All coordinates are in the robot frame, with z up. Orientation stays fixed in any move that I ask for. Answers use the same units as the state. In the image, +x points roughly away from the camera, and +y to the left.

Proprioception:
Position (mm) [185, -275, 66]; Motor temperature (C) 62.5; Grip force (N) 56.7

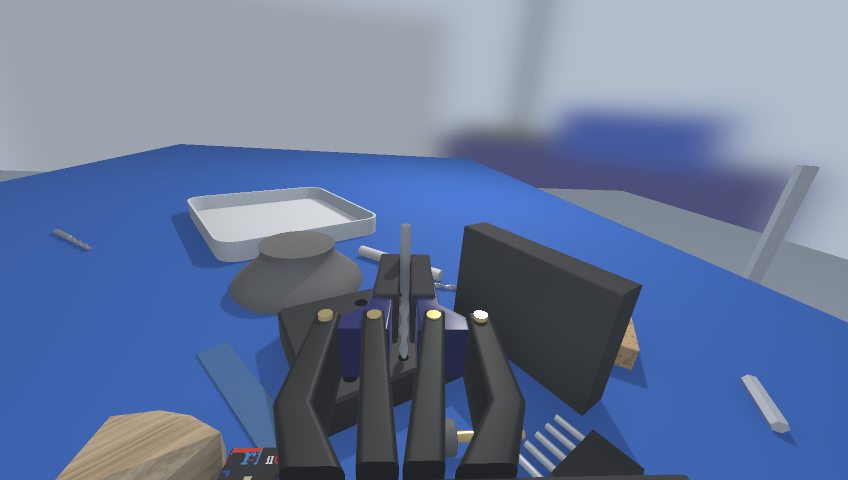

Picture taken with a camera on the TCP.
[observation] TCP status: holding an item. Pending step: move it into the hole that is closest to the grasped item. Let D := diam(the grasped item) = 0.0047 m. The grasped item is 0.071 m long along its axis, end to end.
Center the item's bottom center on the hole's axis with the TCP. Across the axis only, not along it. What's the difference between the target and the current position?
[2, 0, 0]
